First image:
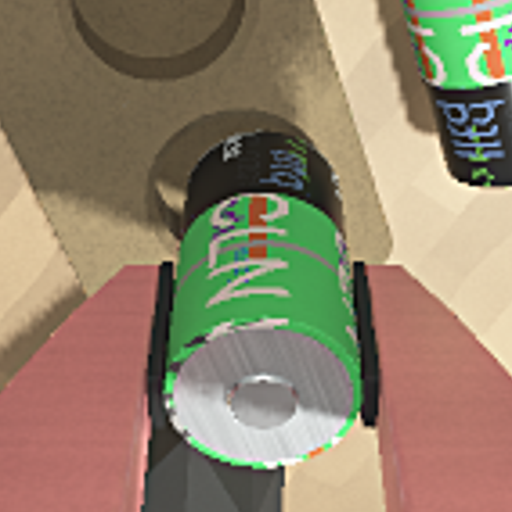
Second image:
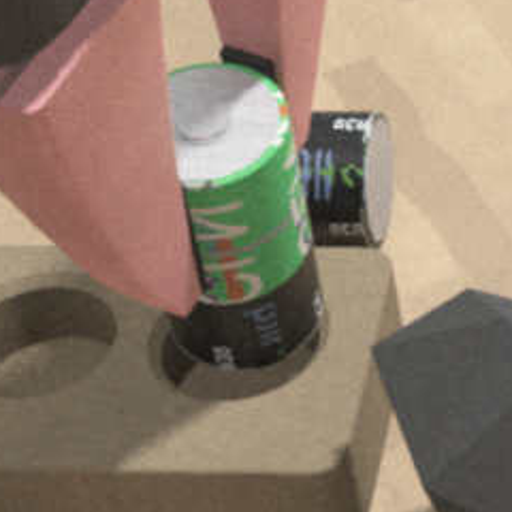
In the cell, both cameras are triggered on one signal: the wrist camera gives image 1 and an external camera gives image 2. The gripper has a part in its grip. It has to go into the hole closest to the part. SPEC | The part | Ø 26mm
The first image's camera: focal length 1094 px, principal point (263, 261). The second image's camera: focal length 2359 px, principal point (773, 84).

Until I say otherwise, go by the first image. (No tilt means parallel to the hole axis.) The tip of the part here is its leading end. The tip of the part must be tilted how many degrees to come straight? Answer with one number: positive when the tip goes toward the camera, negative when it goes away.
-4°

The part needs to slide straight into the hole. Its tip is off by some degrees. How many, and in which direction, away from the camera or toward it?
4 degrees, toward the camera.

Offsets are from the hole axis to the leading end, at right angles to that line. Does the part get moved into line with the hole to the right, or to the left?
left

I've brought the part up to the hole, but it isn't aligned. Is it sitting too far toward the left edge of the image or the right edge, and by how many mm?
The right edge, 4 mm

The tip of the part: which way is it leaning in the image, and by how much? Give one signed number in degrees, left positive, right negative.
-9°
